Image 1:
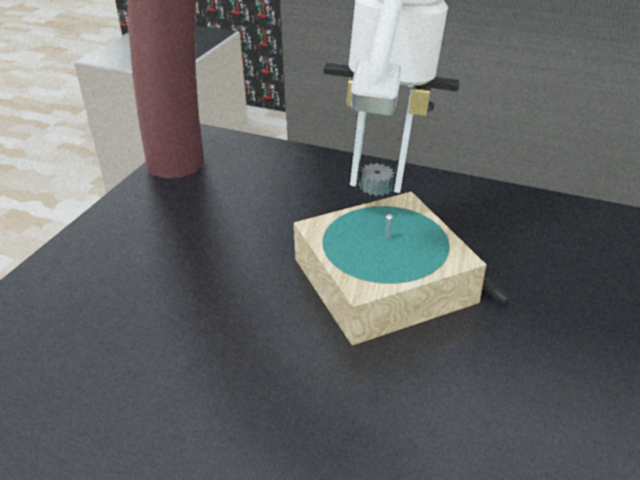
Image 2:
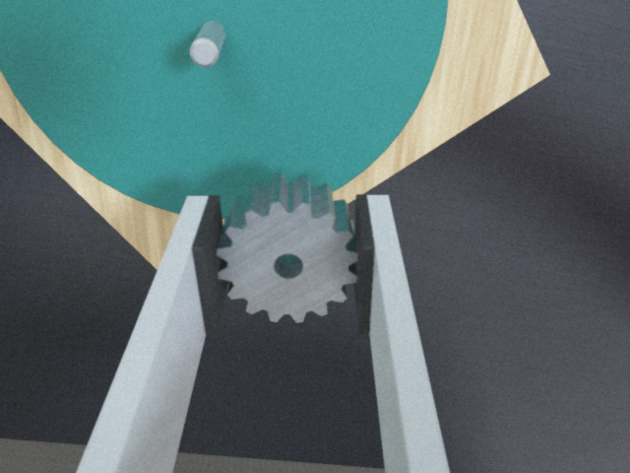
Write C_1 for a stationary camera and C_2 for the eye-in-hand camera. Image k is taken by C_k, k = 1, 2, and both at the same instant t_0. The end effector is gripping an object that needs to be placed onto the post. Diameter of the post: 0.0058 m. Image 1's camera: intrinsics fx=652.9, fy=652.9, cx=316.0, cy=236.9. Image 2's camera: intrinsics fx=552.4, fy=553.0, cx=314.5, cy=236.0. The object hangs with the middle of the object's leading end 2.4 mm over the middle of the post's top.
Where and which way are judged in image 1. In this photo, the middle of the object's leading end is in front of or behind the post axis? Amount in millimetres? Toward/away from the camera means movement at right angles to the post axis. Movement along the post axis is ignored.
42.8 mm behind

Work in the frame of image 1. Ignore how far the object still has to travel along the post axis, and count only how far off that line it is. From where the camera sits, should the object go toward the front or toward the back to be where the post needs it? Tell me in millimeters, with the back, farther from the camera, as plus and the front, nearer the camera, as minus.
-42.8 mm

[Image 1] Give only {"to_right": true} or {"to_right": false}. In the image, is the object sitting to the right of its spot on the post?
{"to_right": false}

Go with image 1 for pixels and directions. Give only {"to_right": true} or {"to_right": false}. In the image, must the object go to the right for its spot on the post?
{"to_right": true}

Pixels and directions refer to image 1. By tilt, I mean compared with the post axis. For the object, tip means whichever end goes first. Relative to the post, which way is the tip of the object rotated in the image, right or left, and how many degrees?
Left, 3 degrees

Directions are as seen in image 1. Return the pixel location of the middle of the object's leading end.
(375,186)

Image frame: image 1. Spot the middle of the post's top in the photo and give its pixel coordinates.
(389,215)

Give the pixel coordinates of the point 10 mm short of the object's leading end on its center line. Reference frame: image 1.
(376,177)

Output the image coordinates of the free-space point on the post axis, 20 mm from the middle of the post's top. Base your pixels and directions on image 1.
(390,196)

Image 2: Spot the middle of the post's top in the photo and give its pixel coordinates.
(203,53)

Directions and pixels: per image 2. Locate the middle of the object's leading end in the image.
(289,232)

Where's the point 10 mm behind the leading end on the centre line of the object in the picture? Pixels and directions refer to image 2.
(288,253)

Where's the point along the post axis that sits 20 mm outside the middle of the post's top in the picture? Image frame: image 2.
(192,77)

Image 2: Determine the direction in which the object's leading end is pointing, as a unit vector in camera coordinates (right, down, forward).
[-0.02, -0.50, 0.87]

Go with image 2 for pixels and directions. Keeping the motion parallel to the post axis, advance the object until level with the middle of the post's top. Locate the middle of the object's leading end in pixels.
(289,227)

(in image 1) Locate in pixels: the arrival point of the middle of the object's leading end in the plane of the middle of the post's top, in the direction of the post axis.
(375,188)
